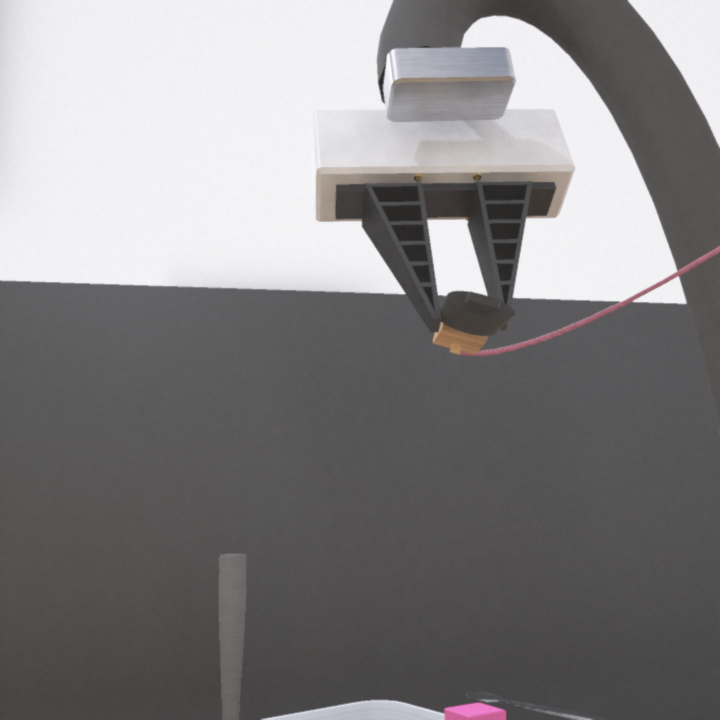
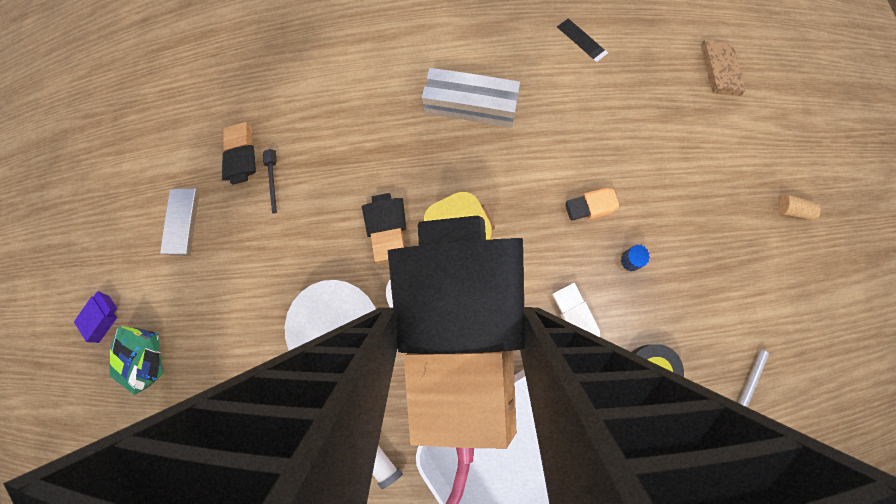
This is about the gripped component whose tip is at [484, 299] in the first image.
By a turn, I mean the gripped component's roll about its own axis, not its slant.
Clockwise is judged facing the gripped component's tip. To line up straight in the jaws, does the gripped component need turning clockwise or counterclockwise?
Counterclockwise
